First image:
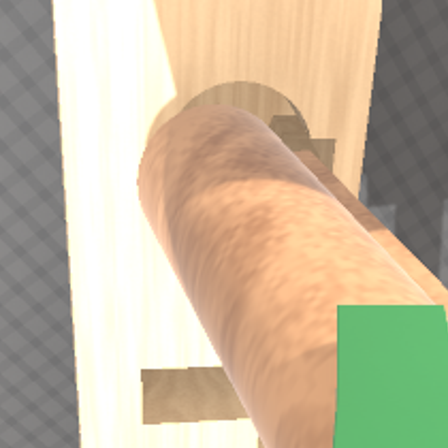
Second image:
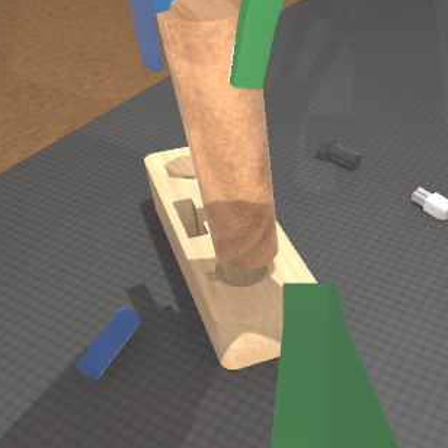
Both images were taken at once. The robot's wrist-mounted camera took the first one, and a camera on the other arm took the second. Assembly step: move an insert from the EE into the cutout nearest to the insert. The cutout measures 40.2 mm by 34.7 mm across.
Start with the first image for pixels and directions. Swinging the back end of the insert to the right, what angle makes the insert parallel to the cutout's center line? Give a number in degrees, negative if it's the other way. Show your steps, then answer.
Tip at (213, 182)
50 mm back along its center line: (279, 275)
If it were straight, that would be at (253, 290)
The difference has a component of 29.5 px to the right
At about 5.37 px/mm, that's 29.5 / 5.37 = 5.5 mm
Its back end leans asin(5.5 / 50) = 6° that way, so its tip points to the left
Answer: -6
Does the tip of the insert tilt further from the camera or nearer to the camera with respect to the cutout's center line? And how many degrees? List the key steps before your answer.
If it were straight, the insert would be seen about 24° from end-on
It's seen about 24° from end-on
Its back end leans 24 - 24 = 0°
Answer: 0 deg
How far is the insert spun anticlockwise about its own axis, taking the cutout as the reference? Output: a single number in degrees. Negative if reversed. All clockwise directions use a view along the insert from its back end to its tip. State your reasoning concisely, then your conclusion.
Across its tip, its midline runs from (124, 194) to (298, 170)
Matched to the cutout, that would run from (124, 185) to (298, 180)
So it's rolled about 6° anticlockwise
Answer: 6
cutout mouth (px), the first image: (239, 156)
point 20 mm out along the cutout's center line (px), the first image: (255, 191)
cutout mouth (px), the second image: (241, 268)
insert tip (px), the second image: (251, 249)
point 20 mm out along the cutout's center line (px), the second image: (239, 243)
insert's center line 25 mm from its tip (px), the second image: (246, 217)
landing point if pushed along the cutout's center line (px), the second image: (252, 264)
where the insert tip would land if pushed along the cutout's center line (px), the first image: (205, 161)
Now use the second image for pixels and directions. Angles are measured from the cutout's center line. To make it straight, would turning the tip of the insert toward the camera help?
Yes
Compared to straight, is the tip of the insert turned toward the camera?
No
